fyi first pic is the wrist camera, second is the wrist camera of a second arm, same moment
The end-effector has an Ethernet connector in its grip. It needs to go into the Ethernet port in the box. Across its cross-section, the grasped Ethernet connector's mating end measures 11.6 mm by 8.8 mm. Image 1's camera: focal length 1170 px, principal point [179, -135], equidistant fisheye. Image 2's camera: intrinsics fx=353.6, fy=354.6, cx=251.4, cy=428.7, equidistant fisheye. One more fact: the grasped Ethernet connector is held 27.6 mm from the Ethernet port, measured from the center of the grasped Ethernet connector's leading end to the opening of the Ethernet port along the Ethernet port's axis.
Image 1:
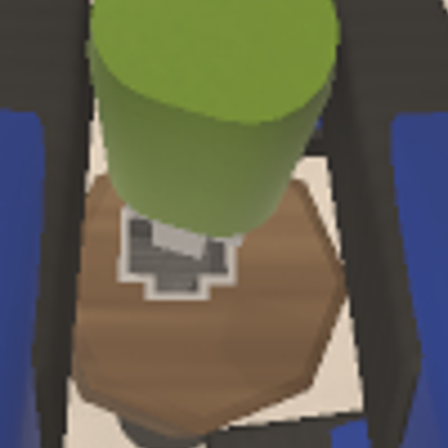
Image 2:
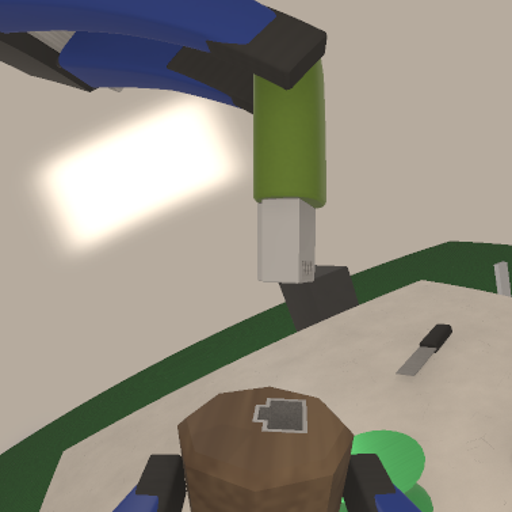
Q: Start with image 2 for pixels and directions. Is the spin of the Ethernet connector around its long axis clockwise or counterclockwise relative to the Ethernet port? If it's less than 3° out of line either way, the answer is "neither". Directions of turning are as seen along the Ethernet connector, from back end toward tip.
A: Clockwise
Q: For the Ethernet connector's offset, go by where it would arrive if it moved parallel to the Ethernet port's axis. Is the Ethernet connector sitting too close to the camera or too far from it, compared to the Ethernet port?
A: Too far
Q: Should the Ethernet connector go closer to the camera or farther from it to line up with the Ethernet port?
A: Closer
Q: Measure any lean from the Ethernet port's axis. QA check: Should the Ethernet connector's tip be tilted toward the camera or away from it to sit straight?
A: The tip should be tilted 6° away from the camera.
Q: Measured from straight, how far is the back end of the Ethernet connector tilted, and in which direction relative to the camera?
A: 6°, away from the camera
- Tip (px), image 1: [193, 200]
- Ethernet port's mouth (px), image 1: [177, 246]
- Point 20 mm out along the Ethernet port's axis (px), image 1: [198, 215]
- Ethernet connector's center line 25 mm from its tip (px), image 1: [201, 135]
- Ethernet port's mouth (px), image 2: [285, 414]
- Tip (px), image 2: [289, 281]
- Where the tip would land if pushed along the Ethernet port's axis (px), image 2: [285, 410]
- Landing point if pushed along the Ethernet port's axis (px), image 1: [164, 247]
